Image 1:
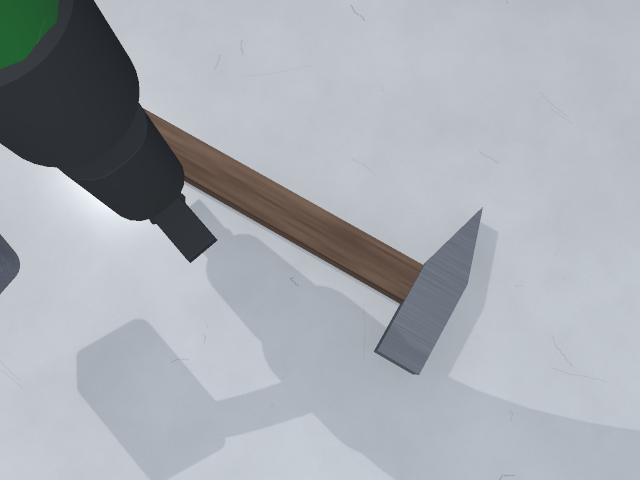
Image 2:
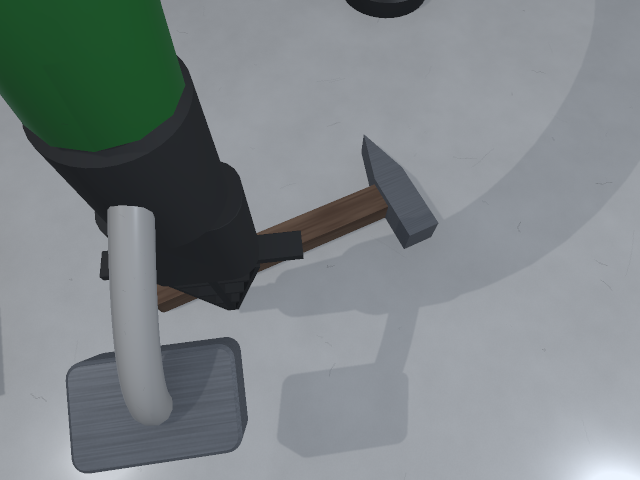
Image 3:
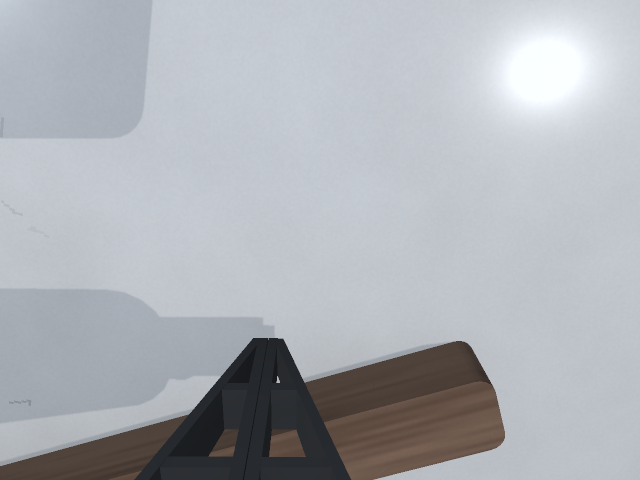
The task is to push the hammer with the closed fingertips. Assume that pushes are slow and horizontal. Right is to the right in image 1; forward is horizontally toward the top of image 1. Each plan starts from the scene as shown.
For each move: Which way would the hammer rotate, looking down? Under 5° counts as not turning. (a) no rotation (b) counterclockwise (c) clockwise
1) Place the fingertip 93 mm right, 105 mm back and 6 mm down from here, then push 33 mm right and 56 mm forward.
a
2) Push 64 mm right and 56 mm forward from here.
c
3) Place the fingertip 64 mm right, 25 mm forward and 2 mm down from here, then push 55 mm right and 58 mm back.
b
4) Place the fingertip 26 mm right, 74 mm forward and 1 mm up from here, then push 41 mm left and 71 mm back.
b
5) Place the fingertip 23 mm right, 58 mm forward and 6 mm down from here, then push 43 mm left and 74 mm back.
b
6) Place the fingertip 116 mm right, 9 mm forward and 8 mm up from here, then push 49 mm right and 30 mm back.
c
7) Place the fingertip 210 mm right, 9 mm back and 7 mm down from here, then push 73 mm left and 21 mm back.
b
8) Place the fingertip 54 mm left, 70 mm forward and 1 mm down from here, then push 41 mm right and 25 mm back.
a
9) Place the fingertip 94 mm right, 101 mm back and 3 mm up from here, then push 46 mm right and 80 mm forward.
a
